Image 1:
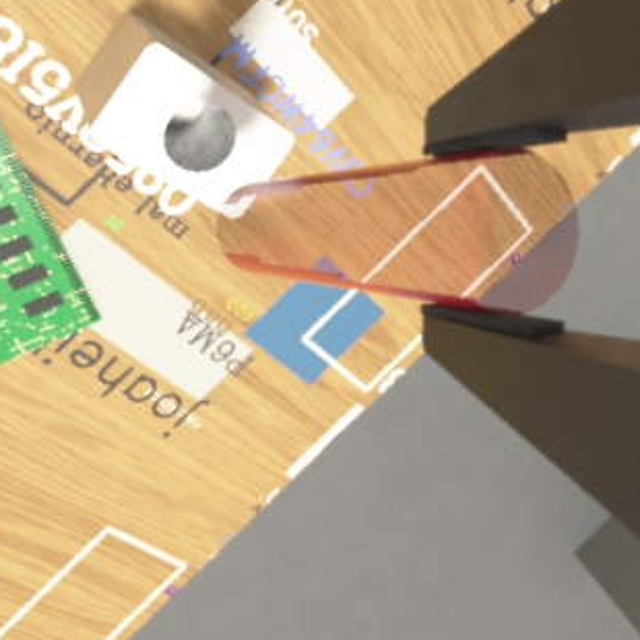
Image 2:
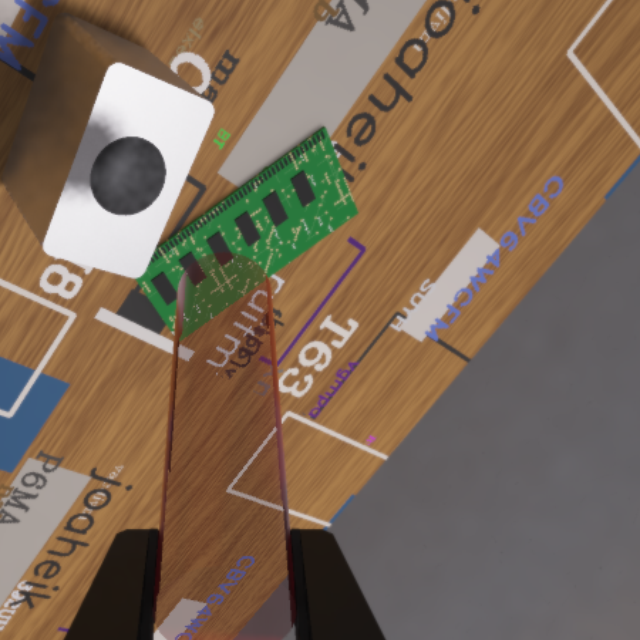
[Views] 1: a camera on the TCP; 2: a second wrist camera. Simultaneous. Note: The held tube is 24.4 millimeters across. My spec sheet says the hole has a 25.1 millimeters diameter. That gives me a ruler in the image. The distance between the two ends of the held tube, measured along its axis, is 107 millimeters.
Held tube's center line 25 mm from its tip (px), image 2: [224, 347]
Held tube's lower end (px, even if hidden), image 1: [260, 227]
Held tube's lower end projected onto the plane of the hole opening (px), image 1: [197, 137]
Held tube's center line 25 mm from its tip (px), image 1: [296, 228]
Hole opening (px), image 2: [128, 177]
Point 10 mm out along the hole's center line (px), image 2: [139, 190]
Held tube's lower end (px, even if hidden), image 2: [224, 293]
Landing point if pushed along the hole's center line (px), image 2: [127, 180]
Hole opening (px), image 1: [200, 138]
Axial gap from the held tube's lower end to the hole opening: 73.6 mm
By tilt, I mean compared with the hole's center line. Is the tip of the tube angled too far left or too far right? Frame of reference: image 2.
Too far right
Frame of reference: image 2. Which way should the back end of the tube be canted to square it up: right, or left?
It should be canted right.
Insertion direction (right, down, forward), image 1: [-0.40, -0.42, 0.82]
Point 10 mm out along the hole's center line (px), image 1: [207, 148]
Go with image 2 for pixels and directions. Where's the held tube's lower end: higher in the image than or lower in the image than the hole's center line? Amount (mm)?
1.0 mm lower
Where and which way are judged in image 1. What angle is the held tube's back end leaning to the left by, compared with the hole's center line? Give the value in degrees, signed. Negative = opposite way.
-6
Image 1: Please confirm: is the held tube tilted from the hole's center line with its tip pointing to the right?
No
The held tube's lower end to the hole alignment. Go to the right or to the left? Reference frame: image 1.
Right
